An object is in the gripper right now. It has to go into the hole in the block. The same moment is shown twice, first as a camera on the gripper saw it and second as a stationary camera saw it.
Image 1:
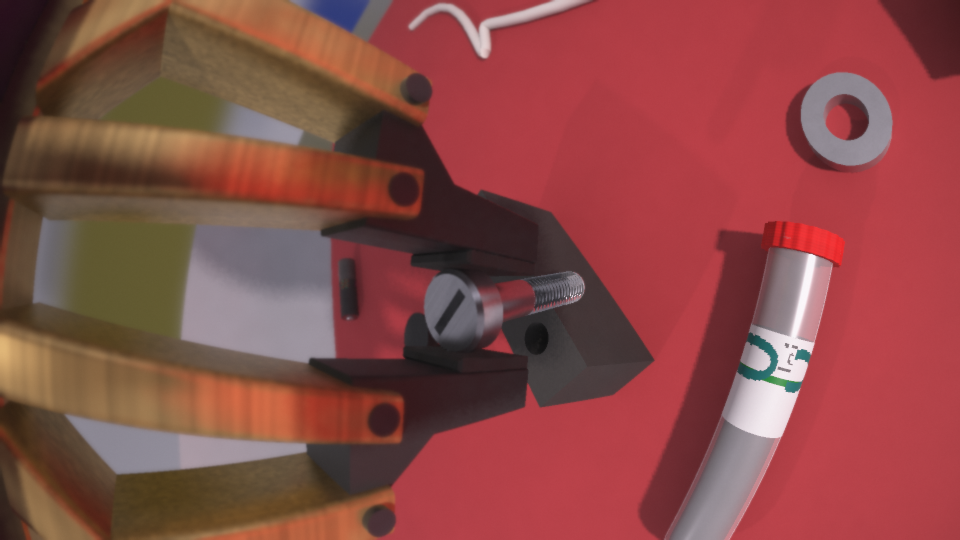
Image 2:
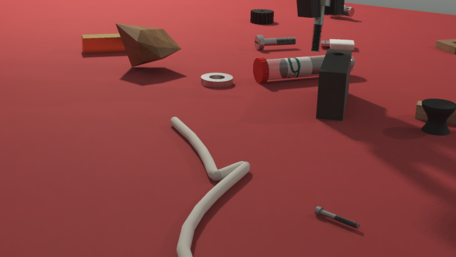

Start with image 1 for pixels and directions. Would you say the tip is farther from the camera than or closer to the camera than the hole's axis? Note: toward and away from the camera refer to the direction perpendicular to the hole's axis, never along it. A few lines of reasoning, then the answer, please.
Image 1: tip at (571, 286), hole at (536, 338)
Image 2: tip at (314, 51), hole at (338, 54)
Let g be the gap along the axis, d the offset away from image 1's camera, and s the offset downward in image 1
s ≈ -14.2 mm
In image 1 it looks -8.7 mm out along the axis: 0.69 g + 0.72 d + 0.07 s = -8.7
In image 2 it looks 0.8 mm out along the axis: 0.97 g - 0.17 d + 0.16 s = 0.8
Solving: g = 1.1 mm, d = -11.8 mm
Final answer: closer
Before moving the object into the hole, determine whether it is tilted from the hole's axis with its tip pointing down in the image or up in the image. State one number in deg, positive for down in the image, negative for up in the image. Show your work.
Tip at (571, 286)
30 mm back along its center line: (493, 303)
If it were straight, that would be at (477, 271)
The difference has a component of 31.5 px down in the image
At about 5.07 px/mm, that's 31.5 / 5.07 = 6.2 mm
Its back end leans asin(6.2 / 30) = 12° that way, so its tip points up in the image
Final answer: -12
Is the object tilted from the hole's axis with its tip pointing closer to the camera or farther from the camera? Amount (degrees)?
farther, 9 degrees
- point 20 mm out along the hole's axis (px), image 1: (478, 336)
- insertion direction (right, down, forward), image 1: [0.79, 0.13, 0.60]
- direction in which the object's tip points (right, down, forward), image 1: [0.69, -0.08, 0.72]
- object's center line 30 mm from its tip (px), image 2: (319, 13)
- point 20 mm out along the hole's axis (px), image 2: (340, 29)
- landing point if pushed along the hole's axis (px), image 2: (314, 53)
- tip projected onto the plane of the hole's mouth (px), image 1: (574, 287)
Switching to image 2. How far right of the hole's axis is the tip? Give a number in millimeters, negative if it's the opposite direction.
-18.4
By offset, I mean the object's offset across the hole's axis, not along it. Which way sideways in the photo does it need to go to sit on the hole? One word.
right
